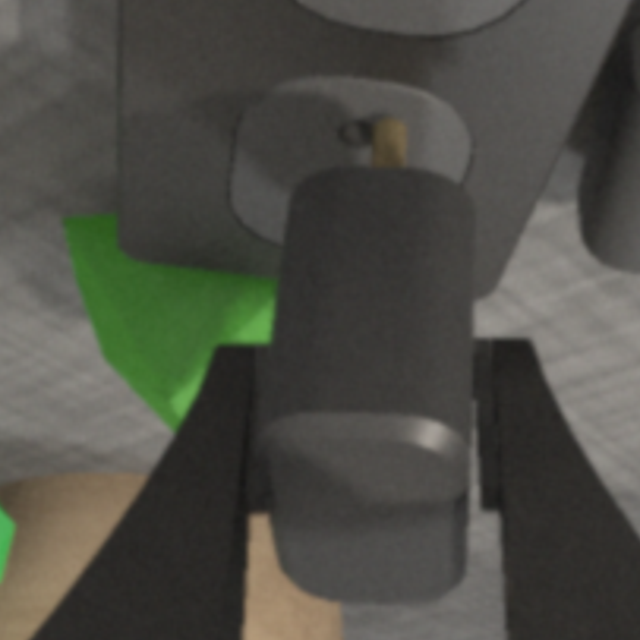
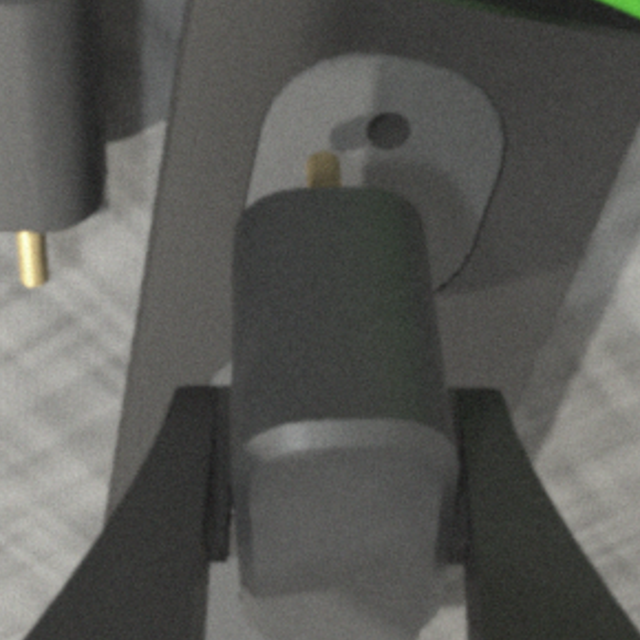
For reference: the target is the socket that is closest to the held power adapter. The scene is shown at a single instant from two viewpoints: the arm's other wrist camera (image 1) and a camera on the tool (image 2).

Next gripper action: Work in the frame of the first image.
Tilt the held power adapter's tail end 6 deg further from the camera, pivoting on its tip. Roll it 12 deg clockwise, as seen from its tail end. Move the held power adapter 6.3 mm to the left and 3.1 mm further from the camera. Then guide it straight in.
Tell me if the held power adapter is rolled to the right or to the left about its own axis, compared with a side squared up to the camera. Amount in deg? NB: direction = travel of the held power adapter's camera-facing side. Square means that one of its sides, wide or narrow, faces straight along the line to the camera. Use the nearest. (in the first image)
4 deg left
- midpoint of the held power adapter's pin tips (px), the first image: [392, 178]
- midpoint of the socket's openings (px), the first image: [346, 176]
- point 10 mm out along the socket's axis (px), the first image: [343, 235]
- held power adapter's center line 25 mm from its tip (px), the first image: [381, 324]
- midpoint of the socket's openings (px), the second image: [371, 190]
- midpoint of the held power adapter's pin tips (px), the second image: [322, 217]
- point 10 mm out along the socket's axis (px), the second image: [374, 236]
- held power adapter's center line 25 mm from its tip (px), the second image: [331, 357]
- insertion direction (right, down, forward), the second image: [-0.03, -0.65, 0.76]
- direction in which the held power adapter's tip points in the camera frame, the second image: [-0.05, -0.72, 0.69]
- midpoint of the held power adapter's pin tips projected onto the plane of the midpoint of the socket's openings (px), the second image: [322, 207]
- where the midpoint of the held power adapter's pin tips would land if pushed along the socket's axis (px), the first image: [392, 165]
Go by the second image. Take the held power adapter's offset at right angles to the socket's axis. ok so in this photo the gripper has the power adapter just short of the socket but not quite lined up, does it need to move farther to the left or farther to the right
farther to the right
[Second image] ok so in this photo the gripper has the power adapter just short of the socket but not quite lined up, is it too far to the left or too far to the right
too far to the left
